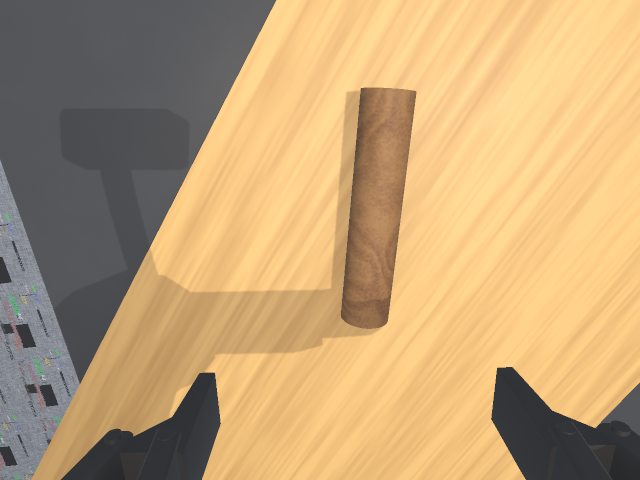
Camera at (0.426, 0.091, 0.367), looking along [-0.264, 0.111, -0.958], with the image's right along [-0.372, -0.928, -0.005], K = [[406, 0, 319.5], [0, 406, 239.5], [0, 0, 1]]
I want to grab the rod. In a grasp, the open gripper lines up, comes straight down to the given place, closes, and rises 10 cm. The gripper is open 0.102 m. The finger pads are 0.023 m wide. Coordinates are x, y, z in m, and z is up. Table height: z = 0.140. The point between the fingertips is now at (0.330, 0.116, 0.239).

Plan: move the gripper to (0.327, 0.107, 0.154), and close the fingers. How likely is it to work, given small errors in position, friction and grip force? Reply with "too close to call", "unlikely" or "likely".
likely
